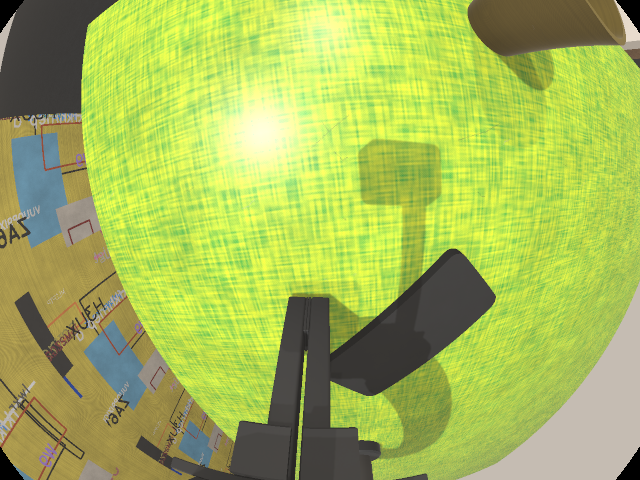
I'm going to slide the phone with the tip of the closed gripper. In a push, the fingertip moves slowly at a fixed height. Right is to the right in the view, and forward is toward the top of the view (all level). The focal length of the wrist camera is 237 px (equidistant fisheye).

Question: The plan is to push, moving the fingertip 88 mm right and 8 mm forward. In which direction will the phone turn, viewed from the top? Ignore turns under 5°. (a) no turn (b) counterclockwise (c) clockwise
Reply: c

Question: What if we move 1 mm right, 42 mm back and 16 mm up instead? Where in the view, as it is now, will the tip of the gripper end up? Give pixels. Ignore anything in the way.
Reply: [310, 363]

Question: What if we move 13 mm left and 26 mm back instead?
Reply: [293, 333]

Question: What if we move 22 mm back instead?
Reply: [310, 330]

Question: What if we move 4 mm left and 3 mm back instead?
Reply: [304, 311]
